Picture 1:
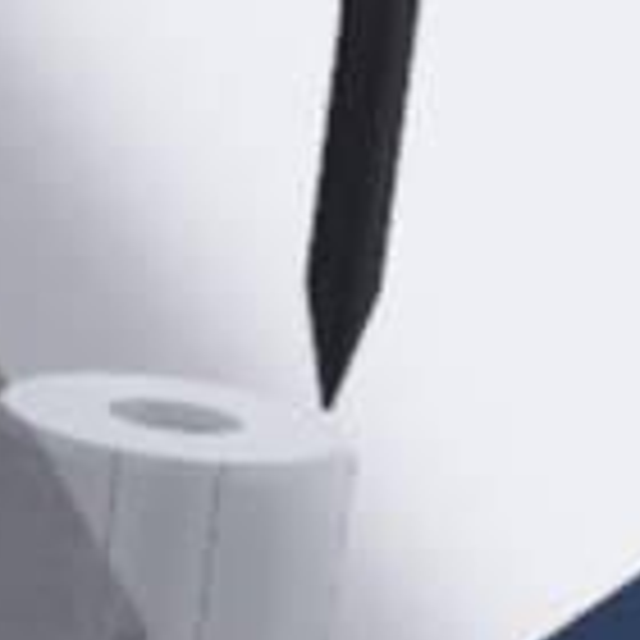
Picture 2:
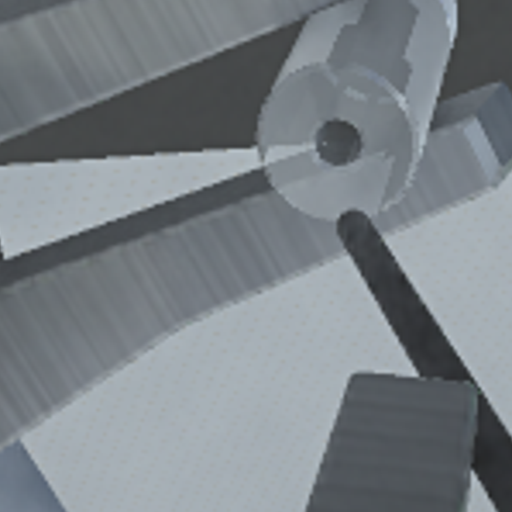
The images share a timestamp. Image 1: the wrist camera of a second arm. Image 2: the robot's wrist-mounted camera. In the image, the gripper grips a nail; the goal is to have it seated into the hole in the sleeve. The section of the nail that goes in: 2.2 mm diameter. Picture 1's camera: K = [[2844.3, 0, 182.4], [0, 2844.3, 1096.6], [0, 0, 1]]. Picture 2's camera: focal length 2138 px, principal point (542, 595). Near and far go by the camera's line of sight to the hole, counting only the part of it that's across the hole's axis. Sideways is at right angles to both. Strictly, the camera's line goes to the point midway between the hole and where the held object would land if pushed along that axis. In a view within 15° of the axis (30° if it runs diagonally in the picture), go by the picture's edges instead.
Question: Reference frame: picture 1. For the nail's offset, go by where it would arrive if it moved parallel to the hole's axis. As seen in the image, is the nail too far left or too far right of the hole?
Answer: Too far right
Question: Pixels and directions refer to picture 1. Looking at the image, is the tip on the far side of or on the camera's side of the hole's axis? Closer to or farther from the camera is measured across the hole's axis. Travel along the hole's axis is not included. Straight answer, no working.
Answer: camera's side
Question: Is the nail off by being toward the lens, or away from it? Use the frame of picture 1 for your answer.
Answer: Toward the lens, 1.3 mm.
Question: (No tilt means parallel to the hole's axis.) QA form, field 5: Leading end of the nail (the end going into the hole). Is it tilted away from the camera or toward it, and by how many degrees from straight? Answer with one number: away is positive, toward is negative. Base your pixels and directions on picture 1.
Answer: -16°
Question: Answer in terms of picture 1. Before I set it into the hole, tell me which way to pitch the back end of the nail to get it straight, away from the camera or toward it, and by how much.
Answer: Toward the camera by 16°
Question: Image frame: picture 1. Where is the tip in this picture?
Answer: (326, 411)
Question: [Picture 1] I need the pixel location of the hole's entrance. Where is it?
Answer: (174, 416)
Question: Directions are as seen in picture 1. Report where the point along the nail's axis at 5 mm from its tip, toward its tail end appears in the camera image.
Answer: (351, 222)
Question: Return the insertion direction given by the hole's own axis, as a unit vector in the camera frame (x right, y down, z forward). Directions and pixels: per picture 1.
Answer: [-0.12, 0.89, 0.44]
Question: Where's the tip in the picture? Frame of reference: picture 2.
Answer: (346, 215)
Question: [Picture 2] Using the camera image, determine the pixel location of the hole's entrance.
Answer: (337, 145)
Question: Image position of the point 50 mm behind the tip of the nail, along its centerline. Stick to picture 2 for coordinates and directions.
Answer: (500, 466)
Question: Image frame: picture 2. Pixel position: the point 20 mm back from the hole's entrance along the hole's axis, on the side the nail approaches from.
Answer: (293, 257)
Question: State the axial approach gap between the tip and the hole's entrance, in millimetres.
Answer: 1.0 mm
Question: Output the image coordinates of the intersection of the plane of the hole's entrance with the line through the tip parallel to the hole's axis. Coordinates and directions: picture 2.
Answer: (348, 210)
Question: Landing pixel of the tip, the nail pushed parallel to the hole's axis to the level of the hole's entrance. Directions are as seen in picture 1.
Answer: (321, 446)
